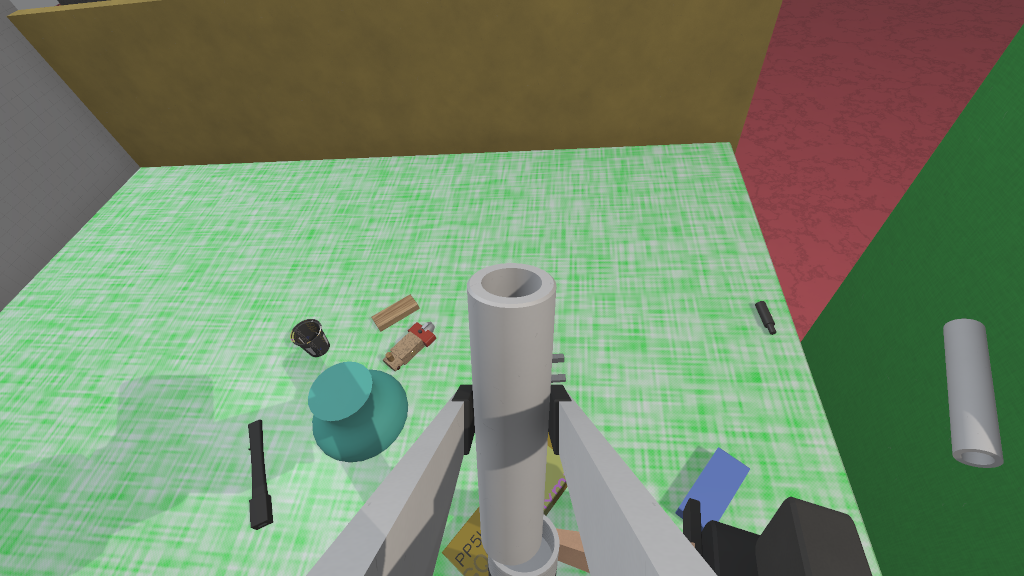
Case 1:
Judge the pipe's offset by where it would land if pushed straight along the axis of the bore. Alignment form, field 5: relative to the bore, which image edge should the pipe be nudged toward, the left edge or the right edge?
Right edge
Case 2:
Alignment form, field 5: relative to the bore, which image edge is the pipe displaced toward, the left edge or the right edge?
Left edge
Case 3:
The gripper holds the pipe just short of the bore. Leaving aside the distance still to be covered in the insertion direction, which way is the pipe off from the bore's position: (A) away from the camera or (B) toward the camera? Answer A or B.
A
